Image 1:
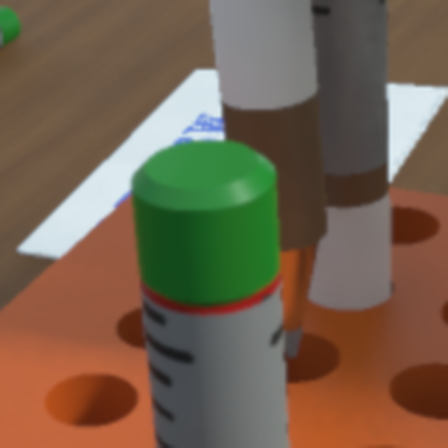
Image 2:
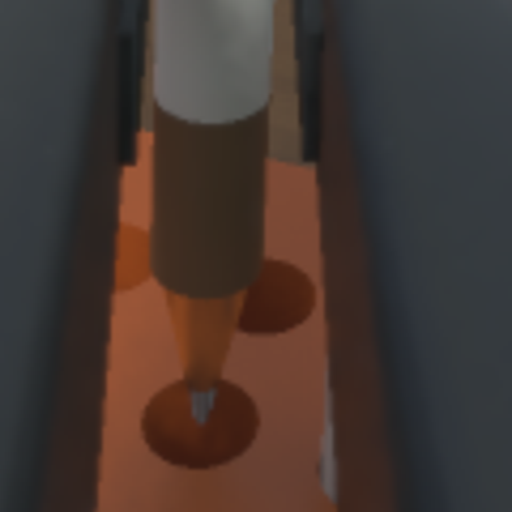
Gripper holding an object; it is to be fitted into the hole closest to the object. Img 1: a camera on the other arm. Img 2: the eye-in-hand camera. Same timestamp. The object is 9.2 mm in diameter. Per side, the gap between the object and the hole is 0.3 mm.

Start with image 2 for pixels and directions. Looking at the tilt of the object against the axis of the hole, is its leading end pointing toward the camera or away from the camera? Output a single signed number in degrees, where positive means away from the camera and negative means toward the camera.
-2
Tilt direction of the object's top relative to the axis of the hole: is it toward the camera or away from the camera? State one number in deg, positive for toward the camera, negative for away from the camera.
-2
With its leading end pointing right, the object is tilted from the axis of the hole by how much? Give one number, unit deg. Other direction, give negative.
-1
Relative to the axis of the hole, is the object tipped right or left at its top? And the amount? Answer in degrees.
1° right
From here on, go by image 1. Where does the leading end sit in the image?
[292, 355]
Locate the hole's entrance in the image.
[292, 356]
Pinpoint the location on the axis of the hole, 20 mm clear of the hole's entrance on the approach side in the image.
[283, 186]
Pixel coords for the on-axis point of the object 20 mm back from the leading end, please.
[276, 183]
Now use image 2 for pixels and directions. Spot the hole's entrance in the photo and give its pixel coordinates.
[200, 421]
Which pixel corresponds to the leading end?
[201, 419]
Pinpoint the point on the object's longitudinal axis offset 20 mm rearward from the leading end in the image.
[208, 202]
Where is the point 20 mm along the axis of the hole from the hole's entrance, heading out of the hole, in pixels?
[203, 210]
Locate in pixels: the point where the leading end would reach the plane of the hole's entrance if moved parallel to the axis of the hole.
[201, 421]
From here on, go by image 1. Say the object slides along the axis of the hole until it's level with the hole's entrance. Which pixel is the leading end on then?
[292, 356]
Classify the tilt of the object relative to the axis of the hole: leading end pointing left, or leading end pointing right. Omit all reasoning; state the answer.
Right
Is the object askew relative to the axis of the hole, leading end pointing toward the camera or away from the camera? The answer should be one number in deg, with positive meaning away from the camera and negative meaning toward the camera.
-1
